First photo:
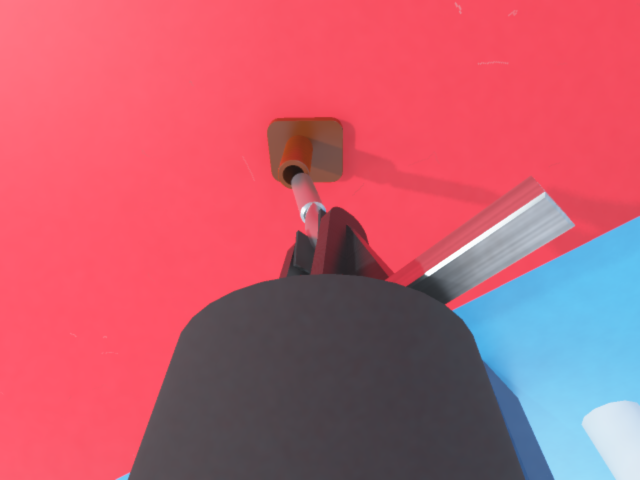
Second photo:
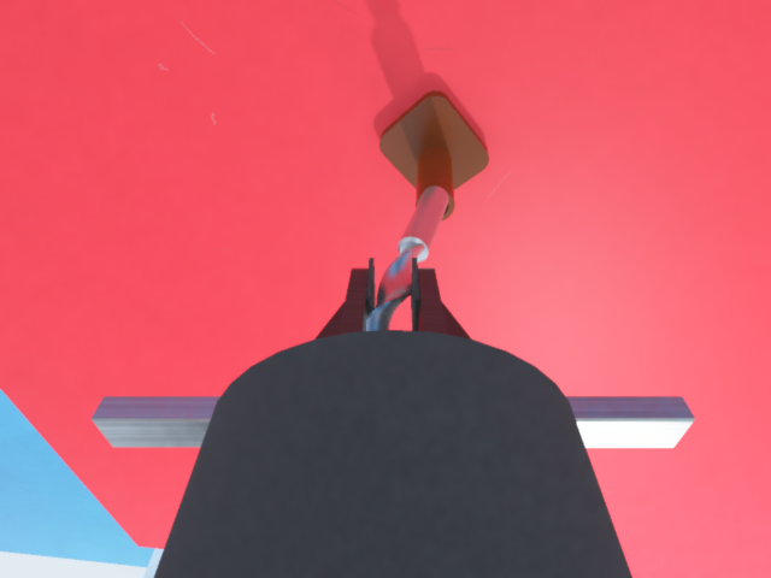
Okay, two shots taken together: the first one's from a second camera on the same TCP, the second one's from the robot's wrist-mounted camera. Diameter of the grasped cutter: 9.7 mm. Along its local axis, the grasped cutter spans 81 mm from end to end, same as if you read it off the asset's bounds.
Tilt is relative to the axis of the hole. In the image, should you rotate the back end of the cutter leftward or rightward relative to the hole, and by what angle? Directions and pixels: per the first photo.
Leftward, 9.8°
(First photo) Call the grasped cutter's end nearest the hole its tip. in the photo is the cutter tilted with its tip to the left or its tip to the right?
left
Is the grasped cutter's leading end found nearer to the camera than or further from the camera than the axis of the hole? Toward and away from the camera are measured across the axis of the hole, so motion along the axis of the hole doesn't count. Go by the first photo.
further
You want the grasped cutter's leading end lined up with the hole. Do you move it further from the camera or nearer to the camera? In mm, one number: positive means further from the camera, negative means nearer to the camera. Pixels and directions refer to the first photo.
-2.3
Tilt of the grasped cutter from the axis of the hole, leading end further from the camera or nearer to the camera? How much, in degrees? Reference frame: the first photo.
further, 8.7 degrees
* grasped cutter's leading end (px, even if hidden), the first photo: (301, 182)
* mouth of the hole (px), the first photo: (293, 175)
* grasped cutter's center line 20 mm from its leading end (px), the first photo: (307, 198)
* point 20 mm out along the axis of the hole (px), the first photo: (289, 196)
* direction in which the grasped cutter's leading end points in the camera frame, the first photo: [-0.18, -0.48, 0.86]
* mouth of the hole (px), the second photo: (435, 206)
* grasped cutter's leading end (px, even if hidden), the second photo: (436, 197)
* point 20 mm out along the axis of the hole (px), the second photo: (435, 239)
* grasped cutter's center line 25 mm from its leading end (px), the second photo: (420, 232)
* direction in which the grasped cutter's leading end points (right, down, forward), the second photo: [0.27, -0.63, 0.73]
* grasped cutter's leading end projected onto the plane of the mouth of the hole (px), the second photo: (436, 195)
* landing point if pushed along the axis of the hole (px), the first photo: (301, 181)
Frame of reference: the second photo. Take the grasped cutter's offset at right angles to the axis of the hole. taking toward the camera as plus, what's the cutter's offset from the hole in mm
+4.7 mm
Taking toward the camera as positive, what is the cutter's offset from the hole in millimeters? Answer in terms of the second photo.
4.7 mm
